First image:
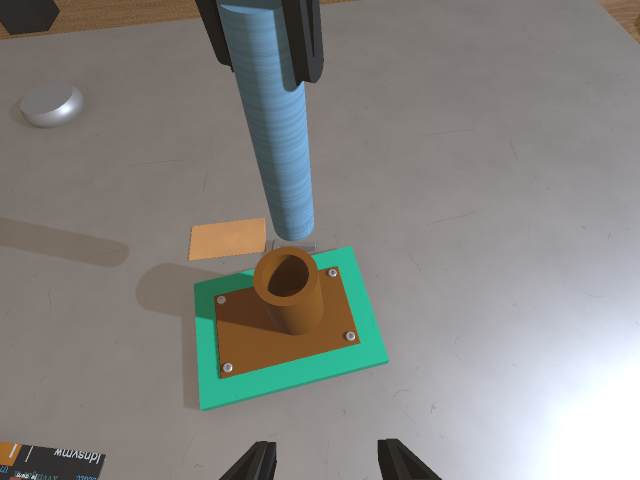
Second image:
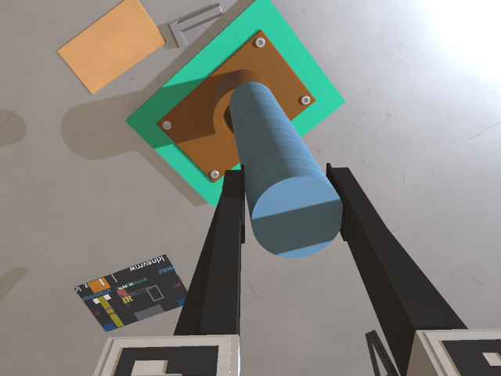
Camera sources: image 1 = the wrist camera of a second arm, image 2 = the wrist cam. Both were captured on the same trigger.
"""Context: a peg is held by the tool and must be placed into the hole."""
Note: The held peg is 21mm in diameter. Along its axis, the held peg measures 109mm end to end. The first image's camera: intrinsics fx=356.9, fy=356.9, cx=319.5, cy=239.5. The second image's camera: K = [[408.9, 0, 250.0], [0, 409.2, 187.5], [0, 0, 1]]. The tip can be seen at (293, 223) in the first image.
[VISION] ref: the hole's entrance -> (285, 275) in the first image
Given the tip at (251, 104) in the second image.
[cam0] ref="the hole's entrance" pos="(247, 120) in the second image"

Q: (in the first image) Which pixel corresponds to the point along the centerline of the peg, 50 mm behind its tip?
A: (282, 155)

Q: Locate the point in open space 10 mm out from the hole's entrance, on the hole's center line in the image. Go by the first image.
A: (282, 266)

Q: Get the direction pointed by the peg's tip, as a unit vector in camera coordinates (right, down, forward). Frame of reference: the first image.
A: [0.03, 0.51, 0.86]

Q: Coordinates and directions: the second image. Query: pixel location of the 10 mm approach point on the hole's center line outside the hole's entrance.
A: (248, 126)

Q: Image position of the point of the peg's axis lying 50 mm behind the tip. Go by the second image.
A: (265, 138)

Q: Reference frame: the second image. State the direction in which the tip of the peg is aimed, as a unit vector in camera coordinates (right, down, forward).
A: [-0.09, -0.42, 0.90]

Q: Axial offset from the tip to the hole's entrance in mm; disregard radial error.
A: 30 mm

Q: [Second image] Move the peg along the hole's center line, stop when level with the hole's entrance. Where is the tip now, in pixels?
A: (248, 90)

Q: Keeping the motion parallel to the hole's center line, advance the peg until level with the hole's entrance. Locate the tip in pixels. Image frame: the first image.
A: (300, 252)

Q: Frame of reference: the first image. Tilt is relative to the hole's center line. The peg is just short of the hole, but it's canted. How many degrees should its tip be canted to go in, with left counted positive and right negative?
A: -2°

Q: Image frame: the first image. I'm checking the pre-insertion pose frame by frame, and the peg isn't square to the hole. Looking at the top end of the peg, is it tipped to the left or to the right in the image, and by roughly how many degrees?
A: To the right, about 2°

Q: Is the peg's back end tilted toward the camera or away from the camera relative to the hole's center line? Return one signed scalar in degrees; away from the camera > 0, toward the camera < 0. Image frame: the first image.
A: -2

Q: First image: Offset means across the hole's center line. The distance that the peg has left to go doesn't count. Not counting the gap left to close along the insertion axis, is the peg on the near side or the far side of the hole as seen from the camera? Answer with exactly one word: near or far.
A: far

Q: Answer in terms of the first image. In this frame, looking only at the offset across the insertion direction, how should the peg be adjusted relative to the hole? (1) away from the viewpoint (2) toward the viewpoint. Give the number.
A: 2

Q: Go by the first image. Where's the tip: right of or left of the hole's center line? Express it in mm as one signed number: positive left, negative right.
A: -12
